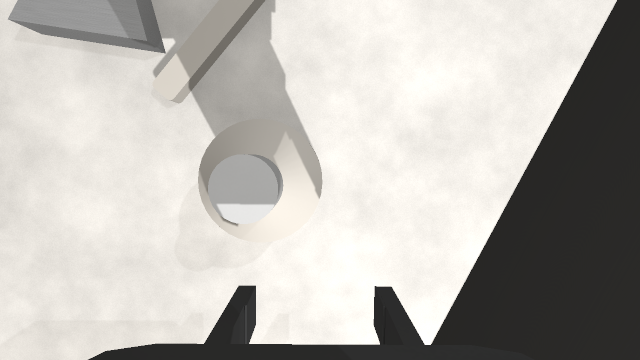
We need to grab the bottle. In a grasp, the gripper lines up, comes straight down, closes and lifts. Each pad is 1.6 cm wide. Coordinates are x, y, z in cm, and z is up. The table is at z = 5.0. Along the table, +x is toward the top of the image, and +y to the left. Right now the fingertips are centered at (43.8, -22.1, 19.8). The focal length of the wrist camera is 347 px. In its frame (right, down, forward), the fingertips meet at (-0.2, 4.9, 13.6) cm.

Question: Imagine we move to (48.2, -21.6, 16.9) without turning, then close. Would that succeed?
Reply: No.

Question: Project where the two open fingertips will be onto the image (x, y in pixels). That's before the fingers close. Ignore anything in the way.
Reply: (254, 186) and (354, 187)

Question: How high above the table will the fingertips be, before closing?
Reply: 11.9 cm

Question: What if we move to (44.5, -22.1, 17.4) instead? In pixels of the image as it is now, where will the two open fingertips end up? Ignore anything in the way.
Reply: (264, 267) and (365, 268)

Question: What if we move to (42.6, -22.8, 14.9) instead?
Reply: (284, 288) and (371, 288)

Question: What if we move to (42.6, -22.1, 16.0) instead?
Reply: (269, 296) and (361, 297)

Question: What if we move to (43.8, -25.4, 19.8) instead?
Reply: (341, 304) and (458, 305)
